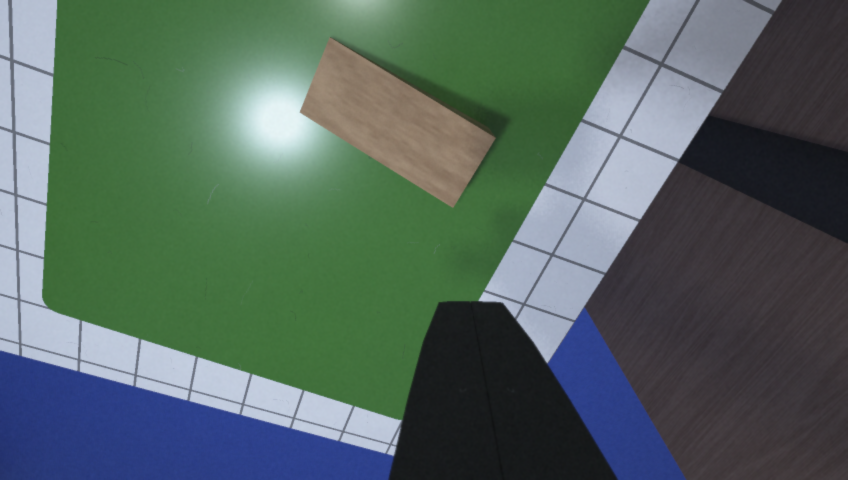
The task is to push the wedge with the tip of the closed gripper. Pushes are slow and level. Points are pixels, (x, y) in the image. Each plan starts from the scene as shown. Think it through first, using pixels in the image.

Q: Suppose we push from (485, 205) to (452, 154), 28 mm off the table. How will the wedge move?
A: Center of mass: (415, 134)
Looking along the push, its line passes 14 mm right of the center of mass.
Pushing on the right turns it counterclockwise.
Answer: It slides, and turns counterclockwise by about 5° (seen from above).

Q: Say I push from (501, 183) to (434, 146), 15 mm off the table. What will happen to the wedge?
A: Center of mass: (415, 134)
The line of the push goes through the center of mass.
That leaves almost no lever to turn it.
Answer: It slides along with almost no turn.
